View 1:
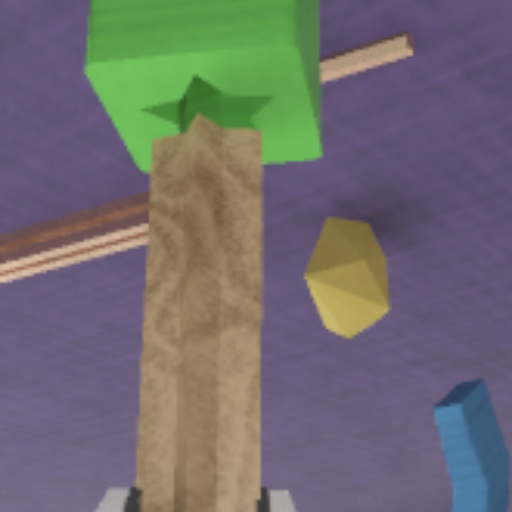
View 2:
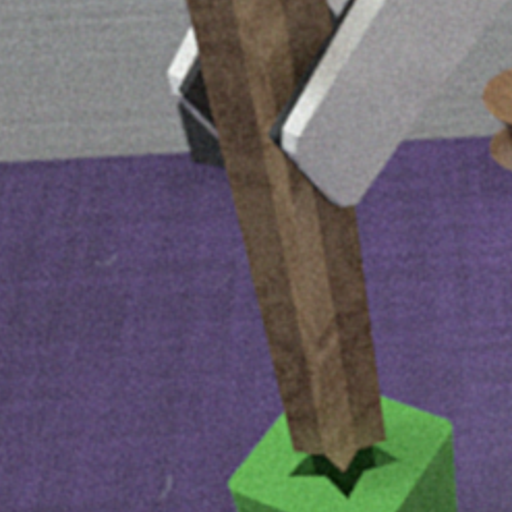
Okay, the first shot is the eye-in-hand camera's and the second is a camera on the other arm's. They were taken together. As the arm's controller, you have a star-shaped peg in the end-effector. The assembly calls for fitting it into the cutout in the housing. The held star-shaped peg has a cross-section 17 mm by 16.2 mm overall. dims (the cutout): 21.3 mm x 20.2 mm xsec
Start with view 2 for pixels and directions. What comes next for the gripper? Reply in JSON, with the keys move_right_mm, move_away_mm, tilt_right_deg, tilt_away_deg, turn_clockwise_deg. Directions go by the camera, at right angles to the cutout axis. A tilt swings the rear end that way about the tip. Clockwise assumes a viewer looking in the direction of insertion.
{"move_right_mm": 0.0, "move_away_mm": 0.0, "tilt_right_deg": 0, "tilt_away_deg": 0, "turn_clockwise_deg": 0}
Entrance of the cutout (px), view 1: [211, 115]
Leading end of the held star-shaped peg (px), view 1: [210, 144]
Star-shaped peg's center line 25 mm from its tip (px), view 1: [207, 293]
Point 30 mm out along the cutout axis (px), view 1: [206, 292]
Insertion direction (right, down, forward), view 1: [0.01, -0.93, 0.37]
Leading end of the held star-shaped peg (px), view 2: [338, 435]
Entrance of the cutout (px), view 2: [342, 454]
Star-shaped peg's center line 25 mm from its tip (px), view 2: [319, 331]
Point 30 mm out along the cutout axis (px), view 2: [319, 332]
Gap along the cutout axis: 5.2 mm
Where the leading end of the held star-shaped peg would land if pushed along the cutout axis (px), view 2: [342, 454]
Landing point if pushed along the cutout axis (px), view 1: [211, 115]

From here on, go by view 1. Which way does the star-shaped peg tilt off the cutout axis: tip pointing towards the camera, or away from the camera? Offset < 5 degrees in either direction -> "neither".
neither

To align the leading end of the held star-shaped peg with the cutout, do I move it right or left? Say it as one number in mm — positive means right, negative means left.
0.0
